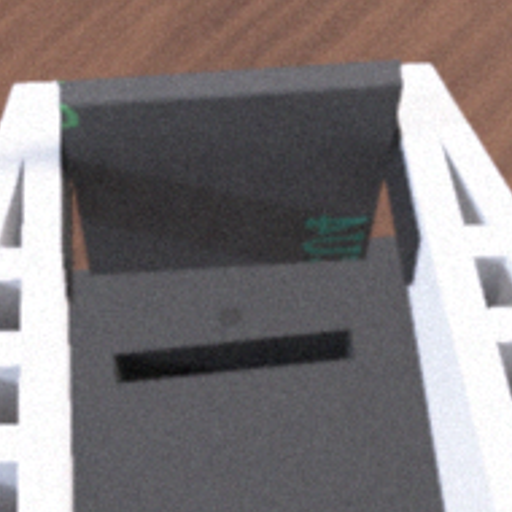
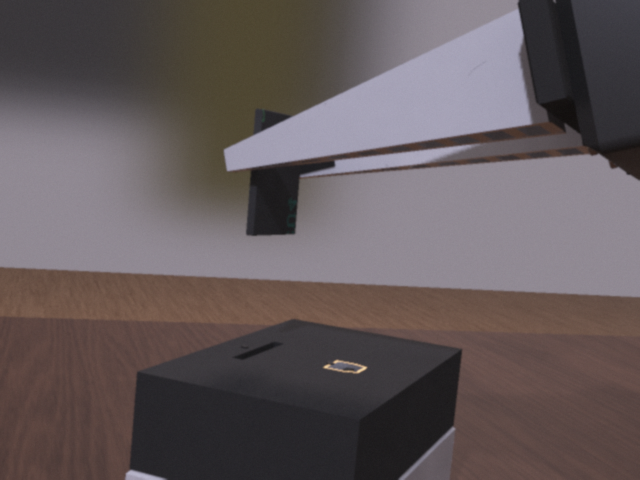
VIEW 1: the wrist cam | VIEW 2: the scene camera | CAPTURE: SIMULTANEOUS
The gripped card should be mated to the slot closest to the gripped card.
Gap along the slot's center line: 31.3 mm
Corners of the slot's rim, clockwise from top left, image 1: (113,354), (350,328), (355,358), (115,384)
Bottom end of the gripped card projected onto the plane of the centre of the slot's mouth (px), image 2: (260,350)
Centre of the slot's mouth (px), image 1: (233,356)
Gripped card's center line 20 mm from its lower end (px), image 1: (228,157)
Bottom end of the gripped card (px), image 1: (226,257)
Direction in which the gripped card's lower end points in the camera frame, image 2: [-0.08, 1.00, 0.06]
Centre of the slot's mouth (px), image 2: (259,350)
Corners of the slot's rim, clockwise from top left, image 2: (231,357), (274,341), (284,343), (243,359)
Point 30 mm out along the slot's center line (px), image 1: (225,258)
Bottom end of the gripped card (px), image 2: (271,234)
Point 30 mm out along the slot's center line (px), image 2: (269,239)
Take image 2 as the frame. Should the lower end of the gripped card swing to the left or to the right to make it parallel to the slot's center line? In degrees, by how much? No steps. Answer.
1 degree left
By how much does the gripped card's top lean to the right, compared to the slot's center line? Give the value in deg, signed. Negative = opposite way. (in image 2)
-1
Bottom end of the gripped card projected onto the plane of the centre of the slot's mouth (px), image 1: (235,360)
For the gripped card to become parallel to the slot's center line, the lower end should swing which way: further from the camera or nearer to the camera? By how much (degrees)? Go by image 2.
3 degrees further
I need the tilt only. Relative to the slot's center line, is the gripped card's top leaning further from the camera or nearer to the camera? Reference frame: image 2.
Further
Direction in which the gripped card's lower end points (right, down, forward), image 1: [0.06, 0.43, 0.90]
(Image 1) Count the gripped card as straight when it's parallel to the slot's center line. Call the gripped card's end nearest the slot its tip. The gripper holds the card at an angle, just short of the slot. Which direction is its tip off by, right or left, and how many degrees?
Left, 2 degrees
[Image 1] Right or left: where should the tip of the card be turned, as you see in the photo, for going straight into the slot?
right
